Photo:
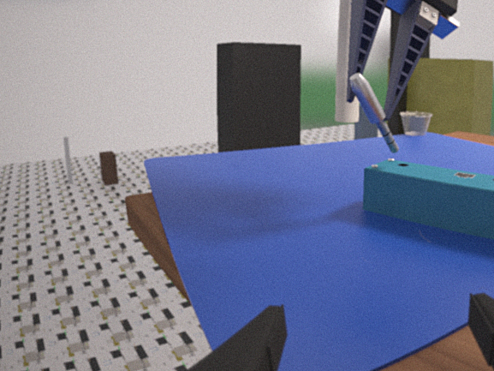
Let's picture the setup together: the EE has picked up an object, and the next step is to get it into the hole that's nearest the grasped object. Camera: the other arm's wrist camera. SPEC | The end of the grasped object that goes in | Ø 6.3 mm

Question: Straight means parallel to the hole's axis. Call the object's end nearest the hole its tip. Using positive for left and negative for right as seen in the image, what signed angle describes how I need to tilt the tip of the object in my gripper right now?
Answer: 25°
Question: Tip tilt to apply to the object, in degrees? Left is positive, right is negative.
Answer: +25°
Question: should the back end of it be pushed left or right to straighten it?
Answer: right
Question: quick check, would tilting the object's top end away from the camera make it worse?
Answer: no
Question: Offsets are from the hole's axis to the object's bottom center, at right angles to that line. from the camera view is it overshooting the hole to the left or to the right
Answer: to the left
